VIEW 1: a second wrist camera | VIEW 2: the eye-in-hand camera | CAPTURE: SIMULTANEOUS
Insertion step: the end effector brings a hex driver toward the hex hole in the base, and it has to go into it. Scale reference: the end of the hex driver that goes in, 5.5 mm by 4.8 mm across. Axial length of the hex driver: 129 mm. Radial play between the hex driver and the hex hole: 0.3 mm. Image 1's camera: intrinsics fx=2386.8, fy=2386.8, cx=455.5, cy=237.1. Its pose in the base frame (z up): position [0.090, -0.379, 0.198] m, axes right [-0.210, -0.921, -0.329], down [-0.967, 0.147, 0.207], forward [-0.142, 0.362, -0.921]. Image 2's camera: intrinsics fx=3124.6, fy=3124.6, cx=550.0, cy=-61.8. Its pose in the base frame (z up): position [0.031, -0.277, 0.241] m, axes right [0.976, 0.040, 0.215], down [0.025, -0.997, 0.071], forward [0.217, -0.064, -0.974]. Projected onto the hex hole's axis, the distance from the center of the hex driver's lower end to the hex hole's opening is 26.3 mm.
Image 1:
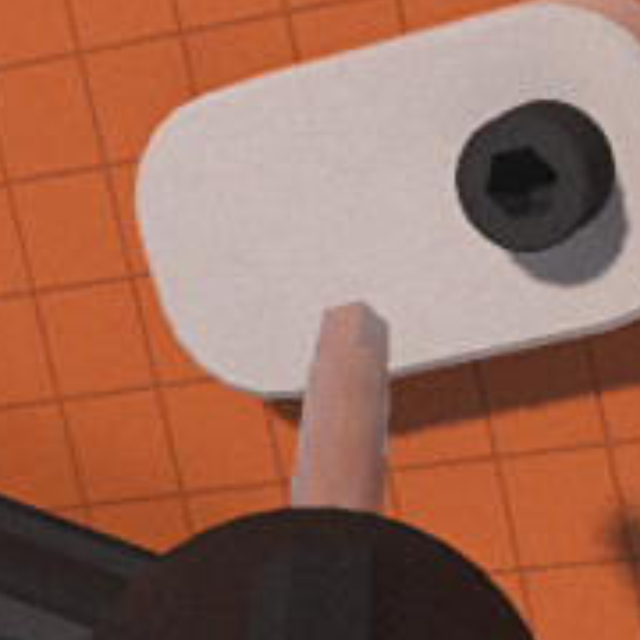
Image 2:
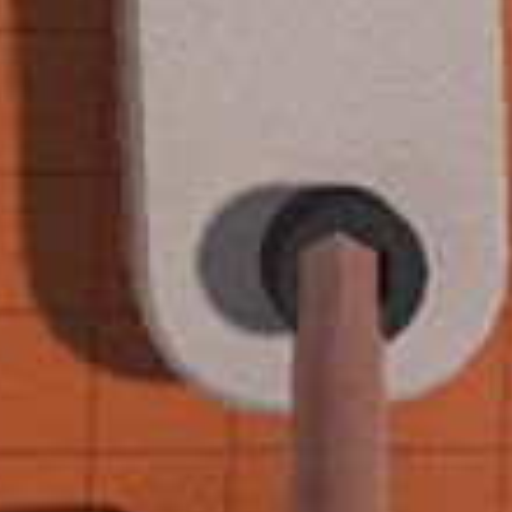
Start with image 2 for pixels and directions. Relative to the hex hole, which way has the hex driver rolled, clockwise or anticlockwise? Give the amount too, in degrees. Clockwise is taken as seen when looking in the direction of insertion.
Clockwise, 1°

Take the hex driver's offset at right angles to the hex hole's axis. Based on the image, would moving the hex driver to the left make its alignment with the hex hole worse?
Yes

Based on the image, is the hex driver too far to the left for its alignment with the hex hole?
Yes

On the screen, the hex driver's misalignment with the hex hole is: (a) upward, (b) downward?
(a) upward

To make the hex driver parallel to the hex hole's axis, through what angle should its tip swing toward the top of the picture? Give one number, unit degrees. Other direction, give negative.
-18

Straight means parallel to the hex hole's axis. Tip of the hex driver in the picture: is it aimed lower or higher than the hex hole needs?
higher

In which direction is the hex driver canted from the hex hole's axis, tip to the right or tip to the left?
Right

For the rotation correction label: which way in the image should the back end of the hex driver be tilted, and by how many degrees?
Right, 8°
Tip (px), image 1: (352, 334)
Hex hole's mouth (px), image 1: (520, 184)
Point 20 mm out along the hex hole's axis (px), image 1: (436, 236)
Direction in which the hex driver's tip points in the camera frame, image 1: [-0.01, -0.28, 0.96]
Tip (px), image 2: (338, 268)
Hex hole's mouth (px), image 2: (351, 276)
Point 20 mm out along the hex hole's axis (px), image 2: (397, 330)
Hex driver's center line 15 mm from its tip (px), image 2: (338, 390)
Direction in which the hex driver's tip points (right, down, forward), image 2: [-0.06, -0.38, 0.92]
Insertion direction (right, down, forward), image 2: [-0.21, -0.07, 0.97]
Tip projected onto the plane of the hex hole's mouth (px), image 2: (284, 203)
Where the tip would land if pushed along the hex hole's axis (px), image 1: (473, 254)

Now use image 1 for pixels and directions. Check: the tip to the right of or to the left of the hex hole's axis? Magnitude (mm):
Left, 4 mm

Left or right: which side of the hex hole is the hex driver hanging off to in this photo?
left
